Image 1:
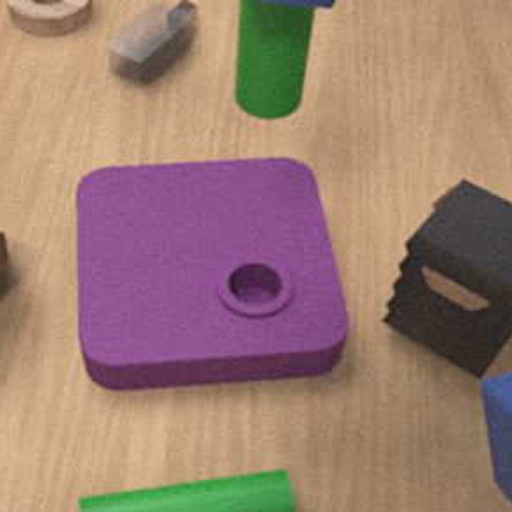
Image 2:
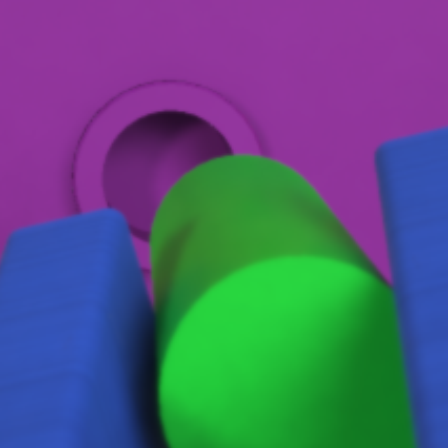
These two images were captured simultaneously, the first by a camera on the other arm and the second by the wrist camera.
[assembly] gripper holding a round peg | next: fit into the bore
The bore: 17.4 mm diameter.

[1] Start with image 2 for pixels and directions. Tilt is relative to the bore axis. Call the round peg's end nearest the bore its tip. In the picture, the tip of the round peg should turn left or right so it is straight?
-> left
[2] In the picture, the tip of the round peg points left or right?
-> right
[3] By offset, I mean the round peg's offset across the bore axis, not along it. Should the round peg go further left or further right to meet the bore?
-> left
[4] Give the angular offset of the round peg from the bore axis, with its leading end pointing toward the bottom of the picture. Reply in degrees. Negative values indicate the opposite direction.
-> -1.0
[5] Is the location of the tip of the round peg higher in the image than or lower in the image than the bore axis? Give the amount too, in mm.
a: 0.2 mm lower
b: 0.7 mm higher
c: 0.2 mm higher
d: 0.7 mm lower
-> b
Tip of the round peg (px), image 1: (268, 95)
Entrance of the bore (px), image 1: (255, 283)
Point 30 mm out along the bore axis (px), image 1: (261, 213)
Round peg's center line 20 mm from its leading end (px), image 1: (275, 21)
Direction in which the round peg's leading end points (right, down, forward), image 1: [-0.03, 0.47, 0.88]
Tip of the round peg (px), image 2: (242, 246)
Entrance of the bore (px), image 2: (170, 178)
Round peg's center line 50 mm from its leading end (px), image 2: (288, 366)
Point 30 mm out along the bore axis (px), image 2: (188, 206)
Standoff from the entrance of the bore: 67.3 mm
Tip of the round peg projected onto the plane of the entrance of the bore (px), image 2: (185, 172)
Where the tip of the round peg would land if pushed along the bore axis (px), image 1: (253, 278)
